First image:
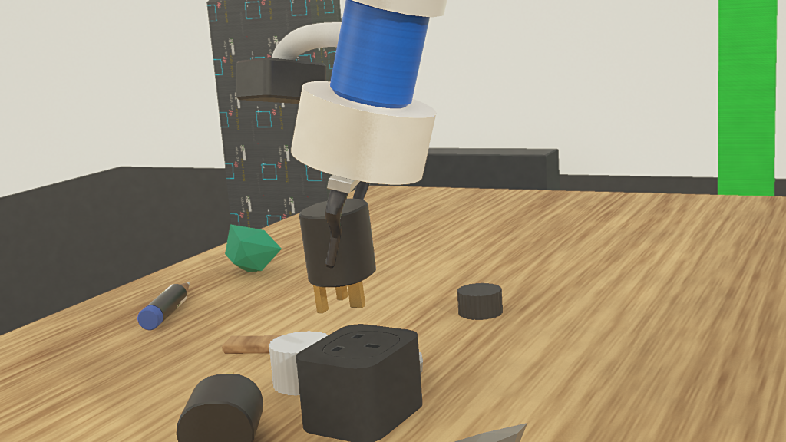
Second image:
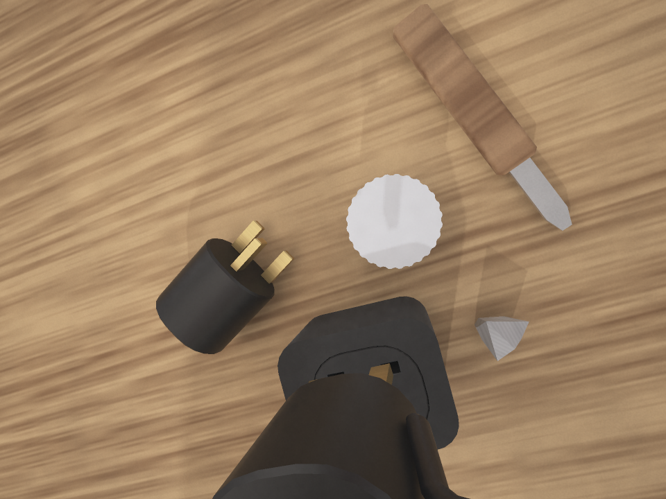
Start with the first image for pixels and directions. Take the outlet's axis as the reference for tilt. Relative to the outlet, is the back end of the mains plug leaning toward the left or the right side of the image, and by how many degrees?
Toward the left side, 3 degrees
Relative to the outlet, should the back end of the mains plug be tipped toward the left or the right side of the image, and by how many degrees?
Toward the right side, 3 degrees
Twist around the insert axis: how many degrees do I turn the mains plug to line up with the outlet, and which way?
2°, clockwise
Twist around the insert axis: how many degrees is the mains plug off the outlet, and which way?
2°, counterclockwise
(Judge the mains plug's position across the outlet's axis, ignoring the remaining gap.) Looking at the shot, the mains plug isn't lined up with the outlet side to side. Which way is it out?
Left
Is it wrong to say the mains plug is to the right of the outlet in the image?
Yes
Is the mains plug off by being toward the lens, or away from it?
Away from the lens, 5 mm.
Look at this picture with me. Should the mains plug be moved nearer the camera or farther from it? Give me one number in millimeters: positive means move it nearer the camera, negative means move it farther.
+5 mm
